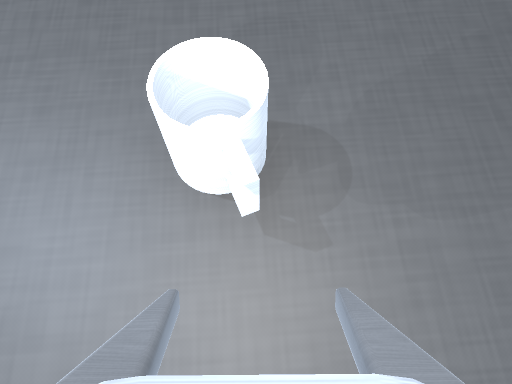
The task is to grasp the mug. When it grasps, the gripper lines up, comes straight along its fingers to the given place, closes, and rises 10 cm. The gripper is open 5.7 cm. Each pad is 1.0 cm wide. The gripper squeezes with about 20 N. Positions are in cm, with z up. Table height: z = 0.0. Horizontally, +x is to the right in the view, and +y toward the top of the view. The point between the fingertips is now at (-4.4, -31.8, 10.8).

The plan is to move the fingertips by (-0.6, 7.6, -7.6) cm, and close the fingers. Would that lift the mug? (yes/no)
yes

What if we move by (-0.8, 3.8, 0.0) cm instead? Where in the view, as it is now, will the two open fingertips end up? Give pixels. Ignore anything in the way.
(167, 205) and (308, 204)

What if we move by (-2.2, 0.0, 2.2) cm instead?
(98, 287) and (279, 286)

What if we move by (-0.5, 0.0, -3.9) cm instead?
(184, 315) and (309, 314)

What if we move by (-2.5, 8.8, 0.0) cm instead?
(141, 104) and (265, 103)
